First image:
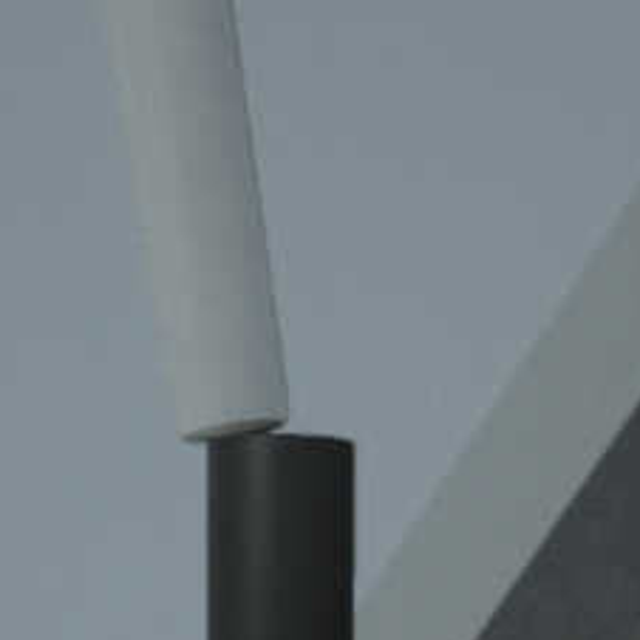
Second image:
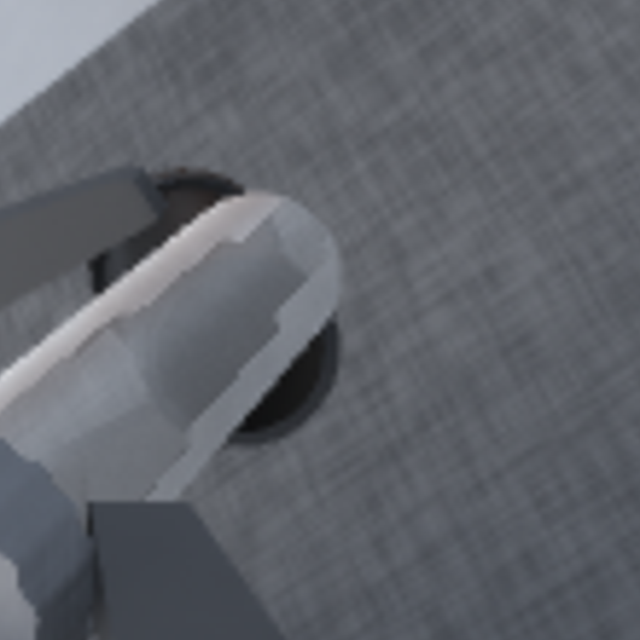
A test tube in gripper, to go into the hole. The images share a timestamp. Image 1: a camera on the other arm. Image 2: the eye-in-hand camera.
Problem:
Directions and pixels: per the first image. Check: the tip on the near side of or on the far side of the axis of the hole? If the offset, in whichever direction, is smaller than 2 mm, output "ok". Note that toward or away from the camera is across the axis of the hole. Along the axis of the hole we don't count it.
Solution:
Far side
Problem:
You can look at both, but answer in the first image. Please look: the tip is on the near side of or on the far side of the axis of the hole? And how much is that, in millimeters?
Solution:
6 mm to the far side
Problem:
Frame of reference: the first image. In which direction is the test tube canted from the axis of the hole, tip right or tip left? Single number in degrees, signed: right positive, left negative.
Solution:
8.8
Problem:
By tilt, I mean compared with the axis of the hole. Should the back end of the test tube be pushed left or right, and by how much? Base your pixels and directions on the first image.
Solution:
Right, 8.8°
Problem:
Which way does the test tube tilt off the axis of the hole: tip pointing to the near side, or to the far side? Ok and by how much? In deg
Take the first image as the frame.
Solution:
17.9° to the far side
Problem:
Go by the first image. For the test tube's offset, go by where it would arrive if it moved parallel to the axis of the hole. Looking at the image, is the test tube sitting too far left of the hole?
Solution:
Yes
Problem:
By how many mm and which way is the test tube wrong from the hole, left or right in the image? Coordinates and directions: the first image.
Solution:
6 mm left
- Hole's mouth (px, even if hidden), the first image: [281, 444]
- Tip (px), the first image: [234, 430]
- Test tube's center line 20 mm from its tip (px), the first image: [209, 277]
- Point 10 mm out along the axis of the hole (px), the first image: [281, 366]
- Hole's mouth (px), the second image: [240, 353]
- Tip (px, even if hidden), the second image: [261, 271]
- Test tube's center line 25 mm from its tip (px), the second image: [200, 330]
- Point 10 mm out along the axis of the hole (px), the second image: [254, 374]
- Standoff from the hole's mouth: 3 mm
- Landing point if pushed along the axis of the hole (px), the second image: [257, 267]
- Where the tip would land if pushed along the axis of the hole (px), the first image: [233, 449]
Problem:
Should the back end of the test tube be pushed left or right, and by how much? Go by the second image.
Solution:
Right, 19.7°
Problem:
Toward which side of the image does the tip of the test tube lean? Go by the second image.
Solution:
Right
